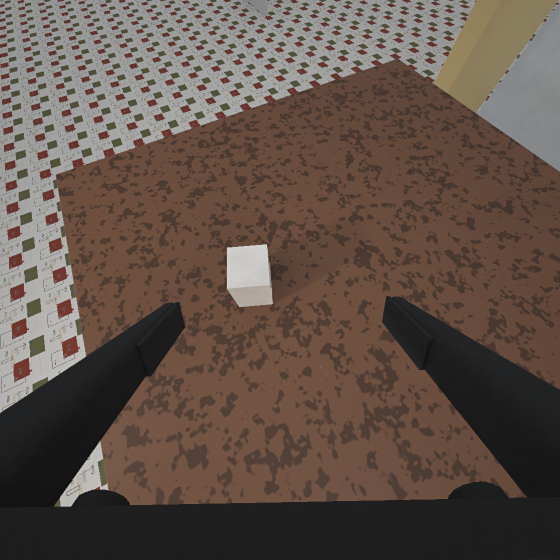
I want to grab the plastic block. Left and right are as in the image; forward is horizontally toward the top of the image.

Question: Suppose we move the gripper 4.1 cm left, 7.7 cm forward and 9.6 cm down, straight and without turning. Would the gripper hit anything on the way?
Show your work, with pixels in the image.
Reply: Path of the gripper's tip: (282, 311) to (241, 260)
Height above the table: 11.3 cm to 1.6 cm
Nothing is in the way.
Answer: No.
